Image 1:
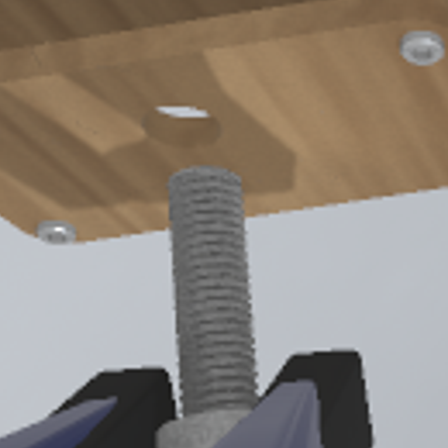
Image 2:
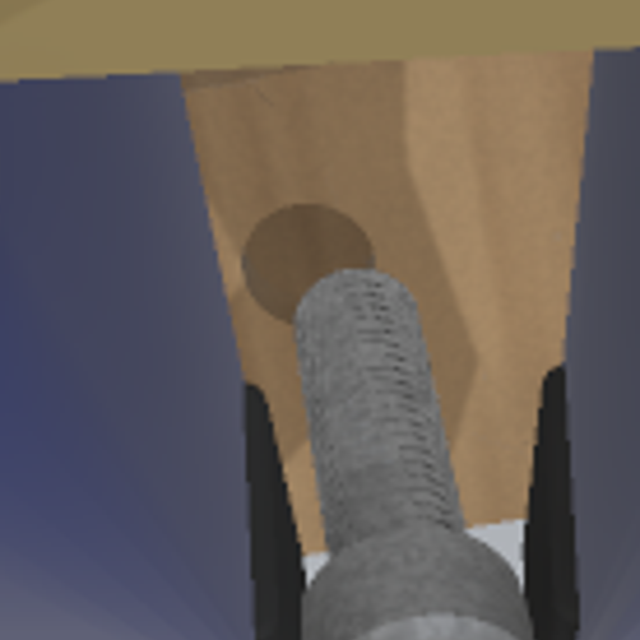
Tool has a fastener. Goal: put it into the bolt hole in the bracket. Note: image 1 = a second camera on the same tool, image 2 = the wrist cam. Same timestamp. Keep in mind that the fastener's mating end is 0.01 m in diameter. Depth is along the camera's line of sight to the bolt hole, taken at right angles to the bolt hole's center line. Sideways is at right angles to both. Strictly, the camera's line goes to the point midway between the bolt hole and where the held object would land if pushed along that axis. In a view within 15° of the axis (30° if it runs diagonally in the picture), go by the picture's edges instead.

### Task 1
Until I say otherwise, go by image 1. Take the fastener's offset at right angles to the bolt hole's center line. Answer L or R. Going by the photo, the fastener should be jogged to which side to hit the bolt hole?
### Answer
L
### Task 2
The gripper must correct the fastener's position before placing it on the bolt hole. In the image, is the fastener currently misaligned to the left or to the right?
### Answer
To the right
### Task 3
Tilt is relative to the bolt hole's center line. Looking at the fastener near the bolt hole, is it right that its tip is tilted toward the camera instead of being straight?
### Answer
Yes
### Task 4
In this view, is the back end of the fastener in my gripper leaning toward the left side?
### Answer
No
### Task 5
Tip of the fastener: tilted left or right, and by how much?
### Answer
Left by 6°
